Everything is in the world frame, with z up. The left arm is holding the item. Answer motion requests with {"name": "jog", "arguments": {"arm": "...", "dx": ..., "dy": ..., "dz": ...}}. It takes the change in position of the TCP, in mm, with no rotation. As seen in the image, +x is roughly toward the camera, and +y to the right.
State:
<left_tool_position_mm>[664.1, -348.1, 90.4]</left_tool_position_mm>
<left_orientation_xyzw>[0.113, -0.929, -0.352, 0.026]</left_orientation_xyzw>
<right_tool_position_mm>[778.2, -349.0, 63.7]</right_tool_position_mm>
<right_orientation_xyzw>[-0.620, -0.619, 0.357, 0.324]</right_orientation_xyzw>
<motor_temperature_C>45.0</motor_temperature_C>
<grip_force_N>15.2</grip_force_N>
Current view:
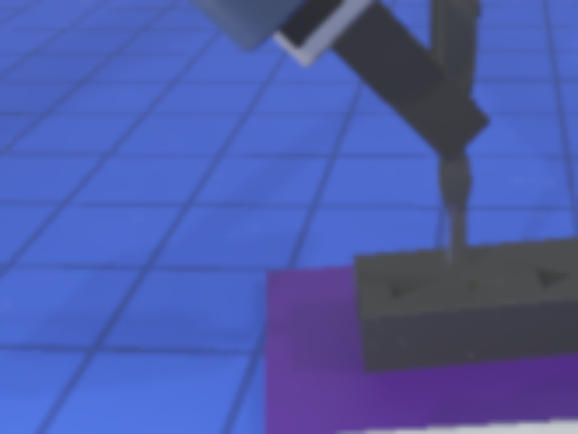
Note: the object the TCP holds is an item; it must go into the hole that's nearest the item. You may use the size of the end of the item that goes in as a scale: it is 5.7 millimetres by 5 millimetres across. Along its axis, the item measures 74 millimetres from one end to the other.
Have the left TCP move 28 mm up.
{"name": "jog", "arguments": {"arm": "left", "dx": 0.0, "dy": 0.0, "dz": 28.0}}
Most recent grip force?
15.2 N
